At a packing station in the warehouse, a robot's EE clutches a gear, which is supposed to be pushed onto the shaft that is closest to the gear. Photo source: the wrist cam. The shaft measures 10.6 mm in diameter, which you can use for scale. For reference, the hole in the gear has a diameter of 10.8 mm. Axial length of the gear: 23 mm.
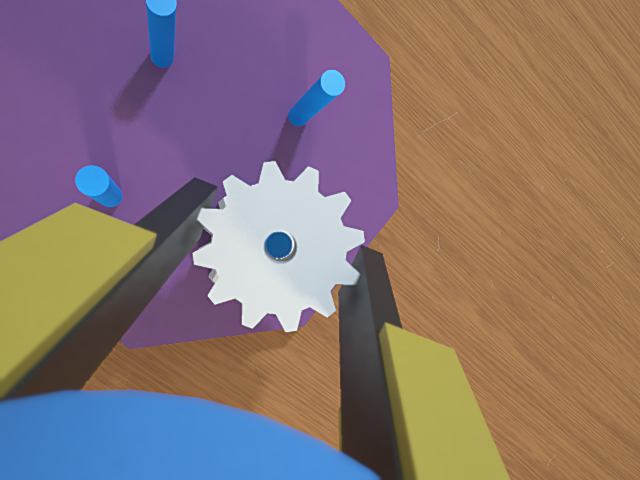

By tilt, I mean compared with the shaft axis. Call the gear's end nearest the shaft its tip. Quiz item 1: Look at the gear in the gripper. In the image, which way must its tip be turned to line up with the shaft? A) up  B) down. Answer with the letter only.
B
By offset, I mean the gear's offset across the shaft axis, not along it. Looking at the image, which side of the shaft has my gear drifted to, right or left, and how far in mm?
Left, 3 mm
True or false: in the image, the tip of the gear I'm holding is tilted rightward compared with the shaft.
True
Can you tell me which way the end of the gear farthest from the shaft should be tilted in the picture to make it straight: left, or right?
Right
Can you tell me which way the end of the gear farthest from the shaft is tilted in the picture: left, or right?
Left
